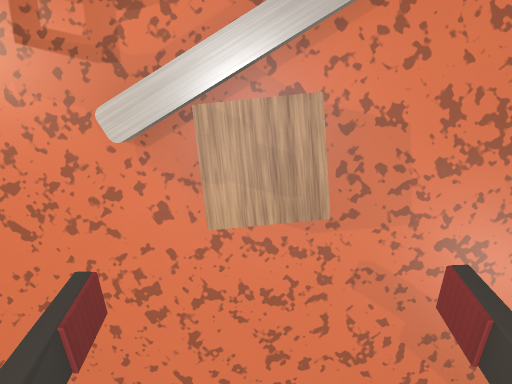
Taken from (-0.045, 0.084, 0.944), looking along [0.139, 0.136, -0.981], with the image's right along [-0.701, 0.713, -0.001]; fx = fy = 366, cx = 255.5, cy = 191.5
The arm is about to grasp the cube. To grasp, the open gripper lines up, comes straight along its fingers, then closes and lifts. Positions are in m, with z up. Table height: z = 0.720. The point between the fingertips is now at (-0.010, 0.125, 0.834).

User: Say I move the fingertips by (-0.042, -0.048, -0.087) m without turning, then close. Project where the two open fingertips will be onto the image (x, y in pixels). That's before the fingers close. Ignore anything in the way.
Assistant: (152, 102) and (361, 98)

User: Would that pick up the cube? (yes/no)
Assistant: yes

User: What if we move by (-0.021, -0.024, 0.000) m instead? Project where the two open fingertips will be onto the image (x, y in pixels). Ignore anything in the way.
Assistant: (86, 194) and (442, 187)

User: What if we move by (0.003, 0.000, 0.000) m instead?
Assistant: (96, 299) and (432, 293)
